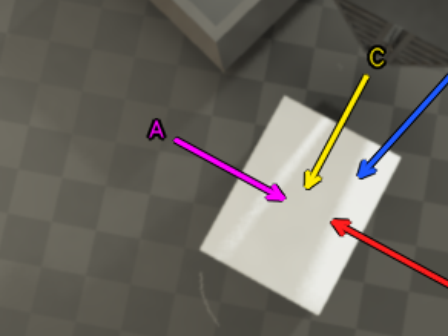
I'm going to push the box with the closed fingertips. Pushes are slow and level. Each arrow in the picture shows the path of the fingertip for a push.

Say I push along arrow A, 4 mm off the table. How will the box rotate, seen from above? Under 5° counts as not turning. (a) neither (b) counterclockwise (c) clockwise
a
